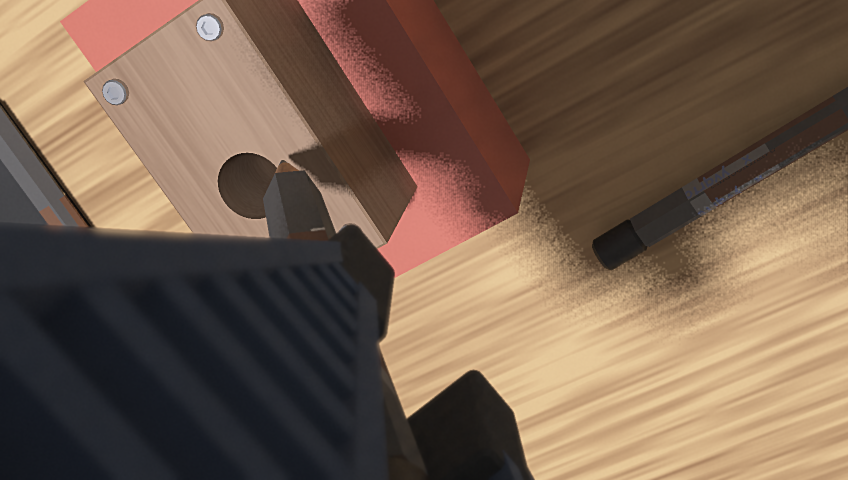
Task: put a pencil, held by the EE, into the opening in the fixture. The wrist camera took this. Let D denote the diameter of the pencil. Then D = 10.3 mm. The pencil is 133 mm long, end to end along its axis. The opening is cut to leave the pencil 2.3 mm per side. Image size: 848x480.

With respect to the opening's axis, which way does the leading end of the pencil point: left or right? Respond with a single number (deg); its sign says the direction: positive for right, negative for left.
-21
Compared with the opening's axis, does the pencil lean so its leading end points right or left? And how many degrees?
Left, 21°
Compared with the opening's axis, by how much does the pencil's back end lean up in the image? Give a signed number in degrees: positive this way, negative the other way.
4
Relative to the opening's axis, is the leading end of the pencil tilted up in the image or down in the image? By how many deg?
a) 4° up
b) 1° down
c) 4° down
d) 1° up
c
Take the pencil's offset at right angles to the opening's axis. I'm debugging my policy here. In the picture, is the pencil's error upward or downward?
Upward
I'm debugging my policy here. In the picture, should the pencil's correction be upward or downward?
Downward
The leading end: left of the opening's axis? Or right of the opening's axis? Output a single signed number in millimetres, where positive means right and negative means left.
9.3
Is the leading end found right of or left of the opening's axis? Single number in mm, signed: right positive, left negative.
9.3
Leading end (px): (283, 162)
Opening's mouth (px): (251, 186)
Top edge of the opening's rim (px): (248, 152)
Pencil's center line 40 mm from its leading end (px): (299, 222)
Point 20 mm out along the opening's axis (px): (216, 220)
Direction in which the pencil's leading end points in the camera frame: [-0.20, -0.32, 0.93]
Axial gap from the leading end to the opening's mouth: 5.9 mm
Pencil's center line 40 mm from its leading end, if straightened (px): (208, 237)
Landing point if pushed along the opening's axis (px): (291, 153)
